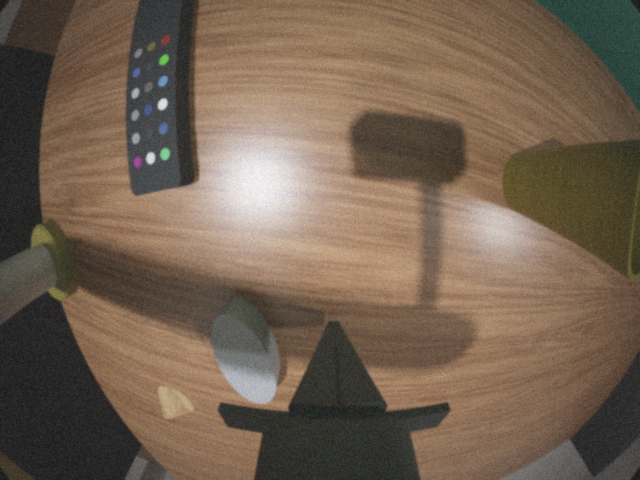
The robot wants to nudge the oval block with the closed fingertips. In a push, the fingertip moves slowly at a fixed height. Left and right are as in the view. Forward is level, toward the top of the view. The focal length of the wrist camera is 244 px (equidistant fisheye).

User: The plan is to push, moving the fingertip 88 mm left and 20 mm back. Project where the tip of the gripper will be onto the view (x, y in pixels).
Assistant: [217, 341]

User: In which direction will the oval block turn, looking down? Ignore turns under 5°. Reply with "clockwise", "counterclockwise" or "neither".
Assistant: counterclockwise

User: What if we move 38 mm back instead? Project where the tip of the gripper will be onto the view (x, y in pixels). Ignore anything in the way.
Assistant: [331, 364]

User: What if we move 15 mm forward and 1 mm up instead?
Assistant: [333, 309]
